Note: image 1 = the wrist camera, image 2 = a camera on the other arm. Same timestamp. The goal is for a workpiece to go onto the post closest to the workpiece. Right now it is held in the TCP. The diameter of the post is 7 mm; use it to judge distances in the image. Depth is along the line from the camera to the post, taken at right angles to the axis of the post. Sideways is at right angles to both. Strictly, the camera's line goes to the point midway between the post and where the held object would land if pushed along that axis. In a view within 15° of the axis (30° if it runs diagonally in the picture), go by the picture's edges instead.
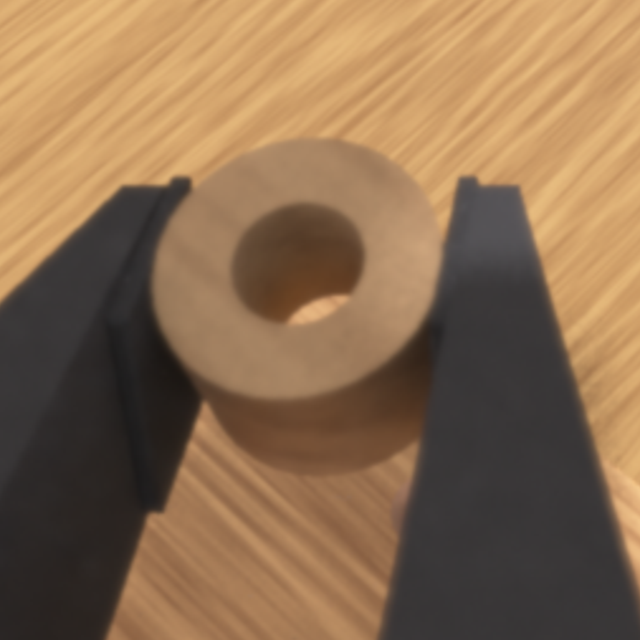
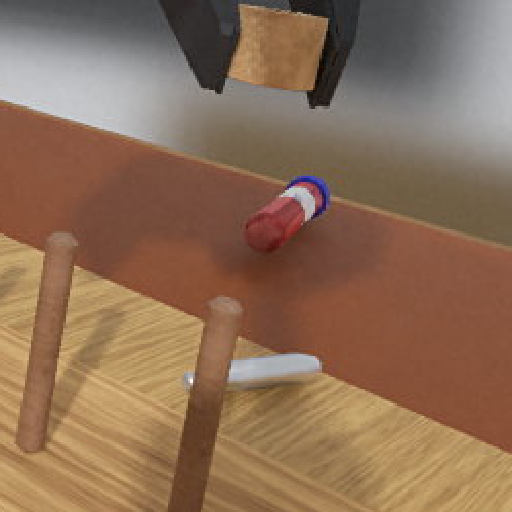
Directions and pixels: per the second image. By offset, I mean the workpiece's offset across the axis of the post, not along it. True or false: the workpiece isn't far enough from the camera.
False
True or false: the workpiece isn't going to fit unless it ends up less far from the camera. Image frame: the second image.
True
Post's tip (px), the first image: (428, 504)
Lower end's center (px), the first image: (335, 351)
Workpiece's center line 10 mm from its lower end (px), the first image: (308, 287)
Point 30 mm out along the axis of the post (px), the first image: (378, 371)
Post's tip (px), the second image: (226, 299)
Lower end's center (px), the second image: (268, 82)
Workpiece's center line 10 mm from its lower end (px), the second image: (278, 30)
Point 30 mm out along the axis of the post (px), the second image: (256, 153)
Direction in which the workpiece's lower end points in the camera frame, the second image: [-0.15, 0.96, 0.22]
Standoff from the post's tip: 43.4 mm
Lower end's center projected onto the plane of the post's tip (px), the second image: (225, 293)
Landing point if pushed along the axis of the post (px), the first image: (418, 550)
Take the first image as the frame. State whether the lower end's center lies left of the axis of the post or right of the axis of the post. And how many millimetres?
Left, 2.2 mm
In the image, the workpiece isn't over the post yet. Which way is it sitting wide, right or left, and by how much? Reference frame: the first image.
Left, 2.2 mm
